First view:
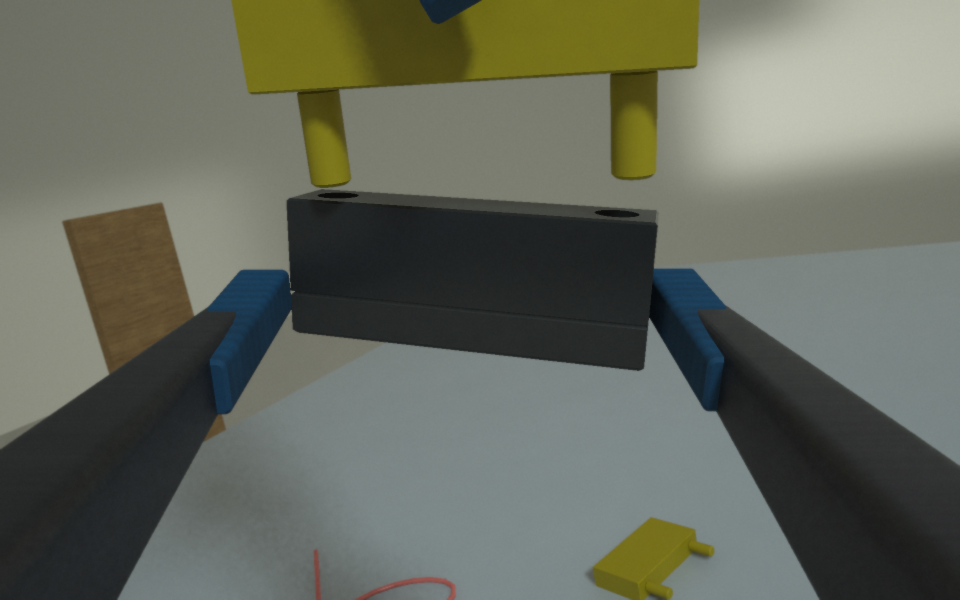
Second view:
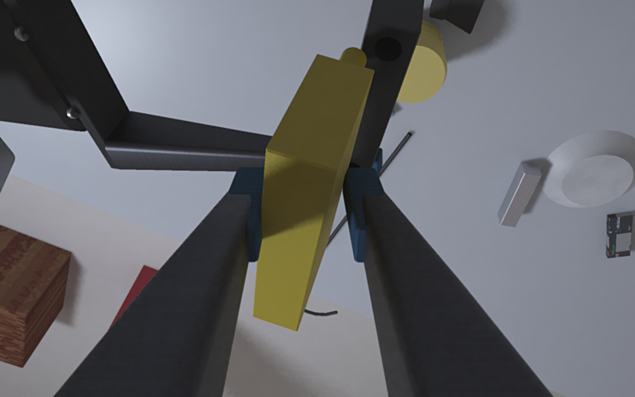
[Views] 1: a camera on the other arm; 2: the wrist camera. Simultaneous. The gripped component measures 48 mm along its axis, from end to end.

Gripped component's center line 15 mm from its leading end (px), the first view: (467,79)
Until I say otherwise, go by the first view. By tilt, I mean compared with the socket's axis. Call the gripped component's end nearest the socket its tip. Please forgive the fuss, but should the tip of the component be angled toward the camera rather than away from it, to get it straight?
Yes
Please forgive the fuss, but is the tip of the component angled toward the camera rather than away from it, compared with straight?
No
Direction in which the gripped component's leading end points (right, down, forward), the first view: [0.07, 0.93, 0.36]
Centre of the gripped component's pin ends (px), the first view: (475,180)
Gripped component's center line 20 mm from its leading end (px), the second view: (319,175)
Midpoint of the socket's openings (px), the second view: (366,117)
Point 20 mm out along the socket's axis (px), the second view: (357,168)
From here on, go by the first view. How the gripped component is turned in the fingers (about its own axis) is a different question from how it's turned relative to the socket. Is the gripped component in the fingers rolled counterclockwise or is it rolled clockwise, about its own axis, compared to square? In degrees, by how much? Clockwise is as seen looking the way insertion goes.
7 degrees clockwise
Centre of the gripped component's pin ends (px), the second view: (338,129)
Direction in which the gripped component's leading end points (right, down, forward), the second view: [0.28, -0.71, 0.65]
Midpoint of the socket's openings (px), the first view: (471,204)
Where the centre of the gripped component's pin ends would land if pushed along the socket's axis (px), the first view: (474,211)
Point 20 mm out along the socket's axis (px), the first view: (474,78)
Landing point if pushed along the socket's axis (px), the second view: (340,117)
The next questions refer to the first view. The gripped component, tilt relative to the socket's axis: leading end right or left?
Right
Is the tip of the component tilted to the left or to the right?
The tip is tilted to the right.
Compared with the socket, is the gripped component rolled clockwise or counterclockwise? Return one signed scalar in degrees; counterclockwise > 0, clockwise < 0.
1
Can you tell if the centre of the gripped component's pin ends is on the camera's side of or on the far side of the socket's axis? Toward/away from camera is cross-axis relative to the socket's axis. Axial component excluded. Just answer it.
Camera's side
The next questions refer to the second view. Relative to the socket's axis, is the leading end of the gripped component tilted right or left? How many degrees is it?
6 degrees right
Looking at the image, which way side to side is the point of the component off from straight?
Right
